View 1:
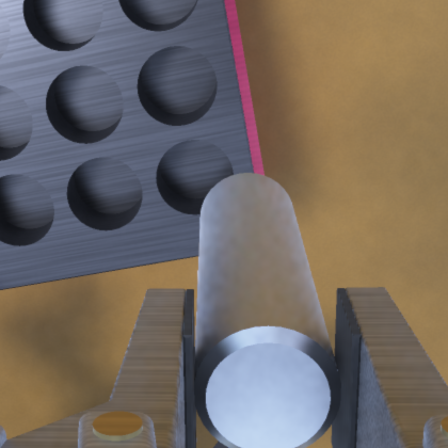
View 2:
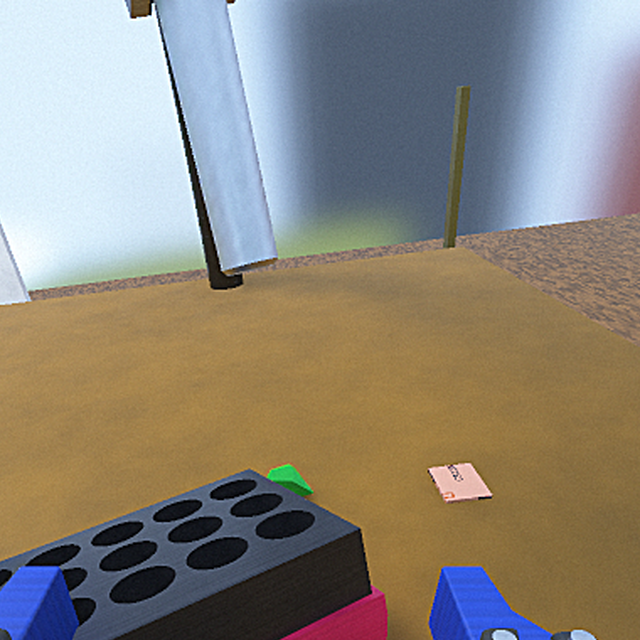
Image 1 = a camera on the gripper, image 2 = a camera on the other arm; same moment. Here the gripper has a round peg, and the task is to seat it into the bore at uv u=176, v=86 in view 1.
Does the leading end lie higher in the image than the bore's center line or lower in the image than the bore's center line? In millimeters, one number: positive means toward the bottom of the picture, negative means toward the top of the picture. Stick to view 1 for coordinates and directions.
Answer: 11.5
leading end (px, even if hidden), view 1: (246, 215)
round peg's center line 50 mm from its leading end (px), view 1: (257, 312)
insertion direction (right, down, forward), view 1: [0.10, -0.34, 0.93]
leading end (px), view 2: (251, 270)
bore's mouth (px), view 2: (256, 504)
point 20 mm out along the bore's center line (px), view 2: (243, 458)
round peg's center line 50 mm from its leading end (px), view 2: (207, 76)
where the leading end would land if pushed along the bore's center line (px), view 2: (303, 502)
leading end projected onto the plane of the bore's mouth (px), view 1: (236, 128)
